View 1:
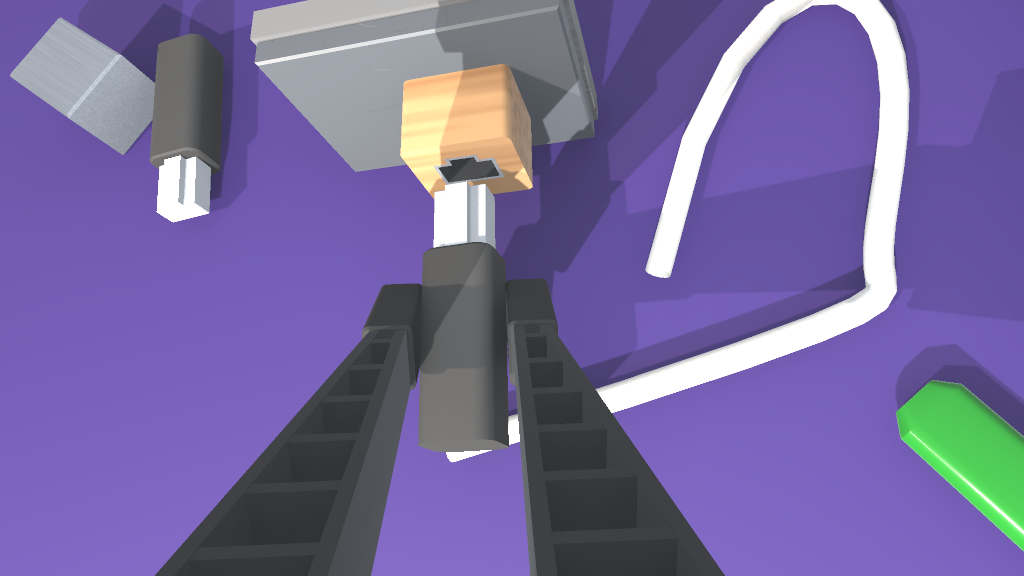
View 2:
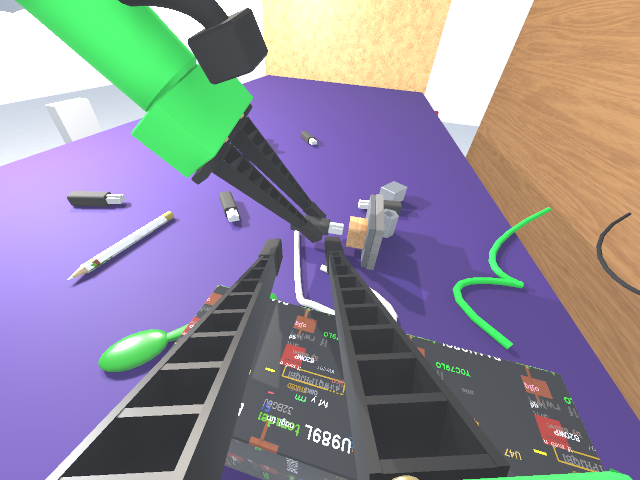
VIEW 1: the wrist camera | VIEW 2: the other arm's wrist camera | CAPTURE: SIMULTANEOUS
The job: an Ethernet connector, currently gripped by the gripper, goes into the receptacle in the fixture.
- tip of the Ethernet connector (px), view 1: [464, 193]
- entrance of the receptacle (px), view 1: [469, 171]
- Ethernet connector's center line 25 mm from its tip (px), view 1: [464, 301]
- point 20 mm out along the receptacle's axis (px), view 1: [468, 254]
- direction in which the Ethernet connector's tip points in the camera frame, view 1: [-0.02, -0.94, 0.35]
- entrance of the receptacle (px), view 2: [348, 231]
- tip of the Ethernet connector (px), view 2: [343, 229]
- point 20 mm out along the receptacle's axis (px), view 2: [329, 228]
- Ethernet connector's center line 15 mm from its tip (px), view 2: [329, 227]
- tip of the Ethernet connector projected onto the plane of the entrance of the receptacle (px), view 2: [348, 230]
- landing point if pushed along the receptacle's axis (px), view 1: [465, 171]
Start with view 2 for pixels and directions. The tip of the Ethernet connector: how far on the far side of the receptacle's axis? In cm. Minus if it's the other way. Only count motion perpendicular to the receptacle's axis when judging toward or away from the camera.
0.0
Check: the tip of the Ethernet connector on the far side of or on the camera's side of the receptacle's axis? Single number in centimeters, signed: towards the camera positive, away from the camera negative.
0.0
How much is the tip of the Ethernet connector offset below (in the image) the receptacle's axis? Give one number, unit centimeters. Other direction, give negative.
-0.1
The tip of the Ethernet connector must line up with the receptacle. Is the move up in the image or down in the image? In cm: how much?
0.1 cm down
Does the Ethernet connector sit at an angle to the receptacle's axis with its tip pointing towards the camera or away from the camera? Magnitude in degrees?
0°
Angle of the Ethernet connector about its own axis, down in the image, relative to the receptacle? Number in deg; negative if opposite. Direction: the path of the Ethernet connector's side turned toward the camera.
-2
